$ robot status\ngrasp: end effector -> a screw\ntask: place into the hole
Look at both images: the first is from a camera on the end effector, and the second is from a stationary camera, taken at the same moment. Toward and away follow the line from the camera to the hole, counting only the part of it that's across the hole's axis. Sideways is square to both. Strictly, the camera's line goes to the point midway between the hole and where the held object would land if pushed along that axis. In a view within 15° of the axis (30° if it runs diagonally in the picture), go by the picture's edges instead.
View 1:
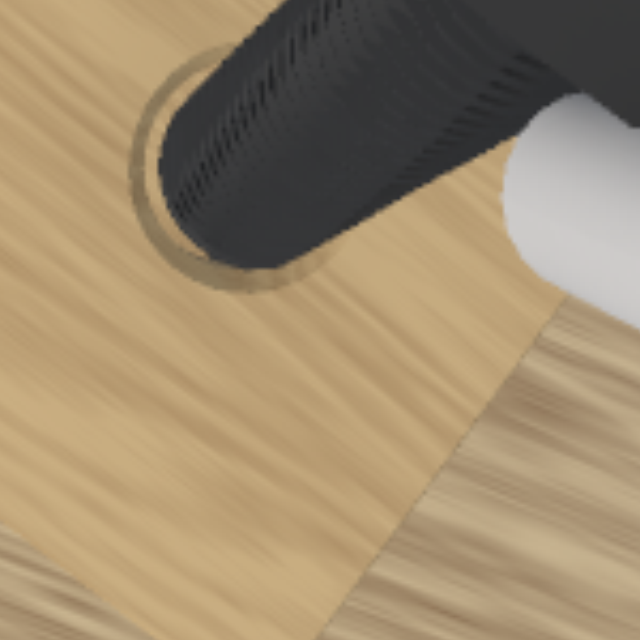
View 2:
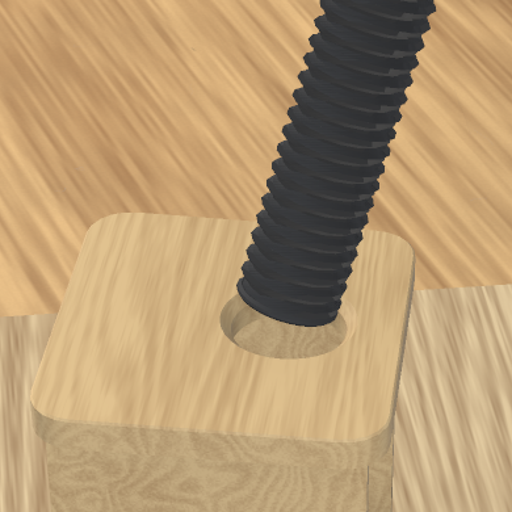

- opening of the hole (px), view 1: (252, 166)
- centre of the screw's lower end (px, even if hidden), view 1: (251, 171)
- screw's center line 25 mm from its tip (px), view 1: (317, 121)
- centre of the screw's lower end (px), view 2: (286, 303)
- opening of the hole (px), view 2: (289, 319)
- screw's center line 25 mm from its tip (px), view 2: (323, 181)
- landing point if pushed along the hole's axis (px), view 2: (286, 317)
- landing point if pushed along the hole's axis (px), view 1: (243, 167)

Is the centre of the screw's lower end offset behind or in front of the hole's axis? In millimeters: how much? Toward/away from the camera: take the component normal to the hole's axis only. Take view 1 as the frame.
0.8 mm in front

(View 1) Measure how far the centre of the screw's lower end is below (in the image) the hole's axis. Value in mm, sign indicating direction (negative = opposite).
0.5

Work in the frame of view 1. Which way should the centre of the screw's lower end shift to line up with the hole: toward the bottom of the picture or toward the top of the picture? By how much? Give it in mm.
0.5 mm up

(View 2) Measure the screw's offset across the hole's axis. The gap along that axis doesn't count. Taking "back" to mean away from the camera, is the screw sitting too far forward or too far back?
too far back

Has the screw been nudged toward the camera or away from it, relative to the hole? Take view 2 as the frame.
Away from it
